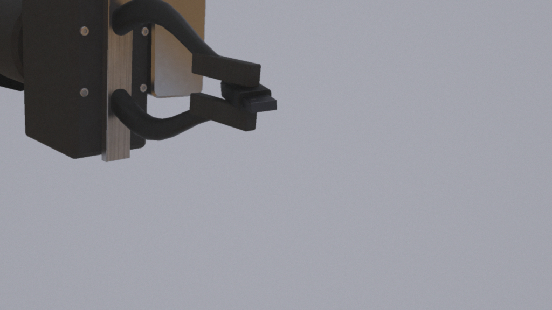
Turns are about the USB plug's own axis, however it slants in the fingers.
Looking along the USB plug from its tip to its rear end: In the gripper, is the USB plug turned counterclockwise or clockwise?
counterclockwise
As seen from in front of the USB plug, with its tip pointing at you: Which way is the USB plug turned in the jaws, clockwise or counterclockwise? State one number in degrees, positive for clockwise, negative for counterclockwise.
-7.9
